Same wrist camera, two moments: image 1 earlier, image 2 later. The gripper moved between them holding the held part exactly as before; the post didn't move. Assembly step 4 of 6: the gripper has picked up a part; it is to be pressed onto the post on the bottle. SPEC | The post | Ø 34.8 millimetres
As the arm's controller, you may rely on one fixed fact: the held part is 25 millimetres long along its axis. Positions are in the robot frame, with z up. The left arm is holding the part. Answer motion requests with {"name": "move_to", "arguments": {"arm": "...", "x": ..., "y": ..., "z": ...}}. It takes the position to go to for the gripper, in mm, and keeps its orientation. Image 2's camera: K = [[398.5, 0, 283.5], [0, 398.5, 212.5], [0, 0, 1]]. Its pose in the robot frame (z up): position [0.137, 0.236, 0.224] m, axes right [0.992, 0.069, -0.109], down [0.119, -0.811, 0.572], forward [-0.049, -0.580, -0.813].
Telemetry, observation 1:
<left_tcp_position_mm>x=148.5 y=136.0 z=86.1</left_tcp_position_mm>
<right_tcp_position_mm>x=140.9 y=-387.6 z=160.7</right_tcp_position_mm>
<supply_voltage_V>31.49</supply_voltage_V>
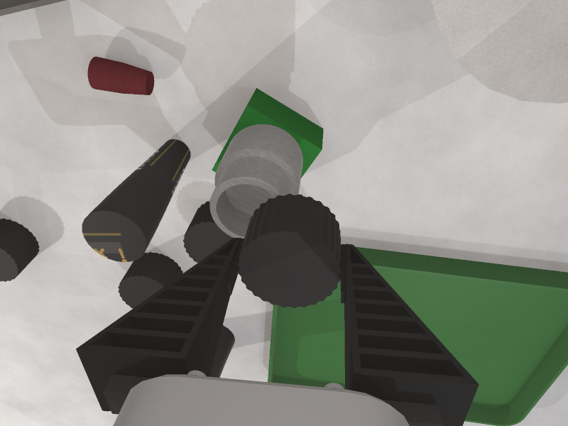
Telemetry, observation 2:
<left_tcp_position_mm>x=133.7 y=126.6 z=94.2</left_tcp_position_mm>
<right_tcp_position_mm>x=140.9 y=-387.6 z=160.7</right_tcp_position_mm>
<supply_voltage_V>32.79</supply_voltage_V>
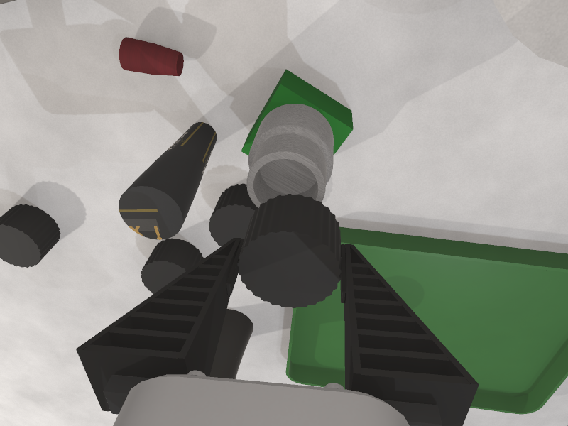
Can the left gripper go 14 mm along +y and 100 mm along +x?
{"name": "move_to", "arguments": {"arm": "left", "x": 233.7, "y": 140.6, "z": 94.2}}

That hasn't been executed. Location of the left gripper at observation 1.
x=148.5 y=136.0 z=86.1
